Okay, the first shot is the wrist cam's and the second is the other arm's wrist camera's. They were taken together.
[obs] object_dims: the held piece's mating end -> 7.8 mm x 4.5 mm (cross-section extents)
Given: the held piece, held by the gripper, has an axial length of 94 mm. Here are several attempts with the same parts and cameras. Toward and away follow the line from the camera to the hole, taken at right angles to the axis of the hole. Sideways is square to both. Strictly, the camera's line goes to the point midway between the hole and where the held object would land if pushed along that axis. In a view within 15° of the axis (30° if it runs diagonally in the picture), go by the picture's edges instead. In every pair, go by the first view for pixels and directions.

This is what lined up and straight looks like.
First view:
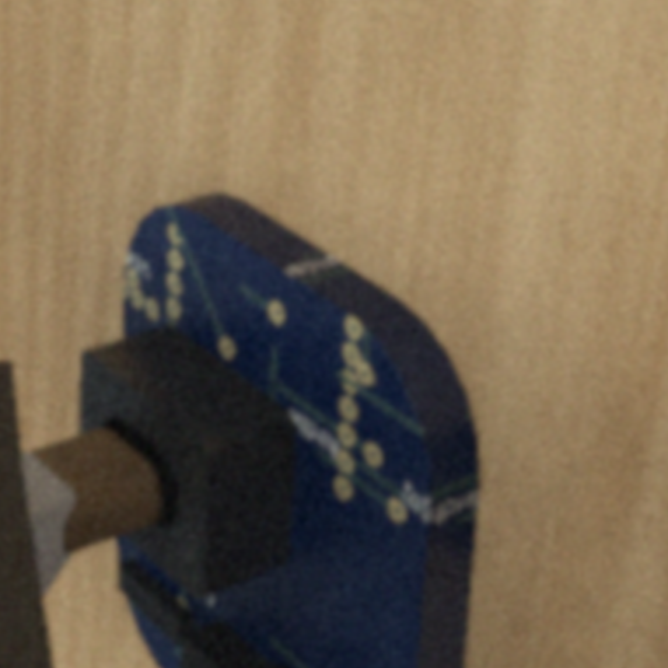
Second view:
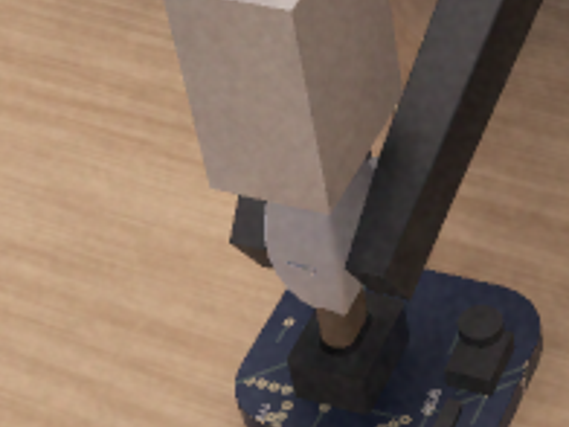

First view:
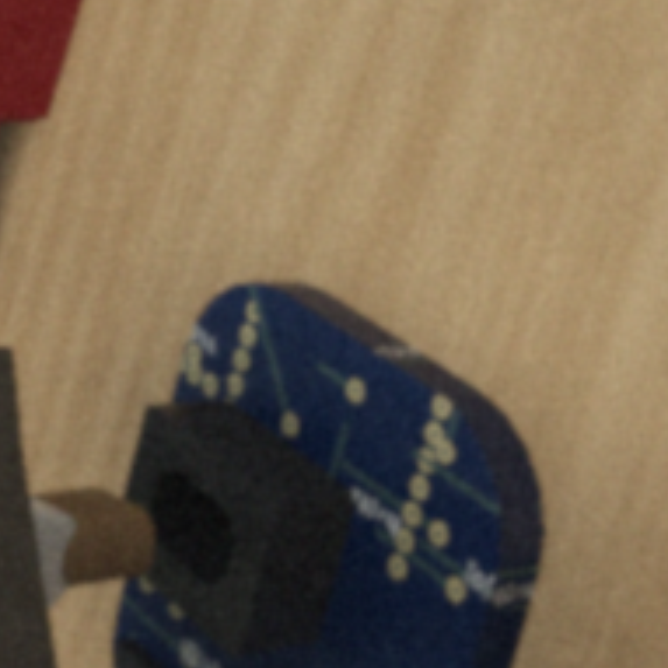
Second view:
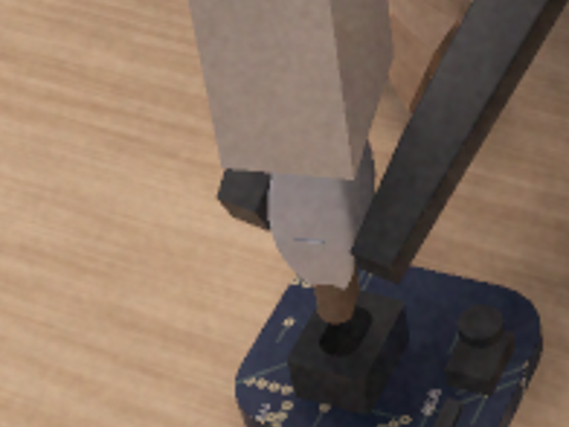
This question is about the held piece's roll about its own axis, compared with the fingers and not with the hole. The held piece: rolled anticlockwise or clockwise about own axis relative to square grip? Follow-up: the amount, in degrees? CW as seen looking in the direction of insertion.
Anticlockwise, 11 degrees

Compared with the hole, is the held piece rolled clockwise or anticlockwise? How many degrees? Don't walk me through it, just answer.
Anticlockwise, 11 degrees

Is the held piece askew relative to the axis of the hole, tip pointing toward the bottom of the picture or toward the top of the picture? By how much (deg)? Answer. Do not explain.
Up, 2 degrees

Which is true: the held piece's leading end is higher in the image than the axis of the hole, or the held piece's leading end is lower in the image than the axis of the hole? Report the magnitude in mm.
Higher, 0.1 mm
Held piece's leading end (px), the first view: (119, 530)
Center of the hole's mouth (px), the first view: (190, 526)
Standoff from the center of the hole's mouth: 5.9 mm
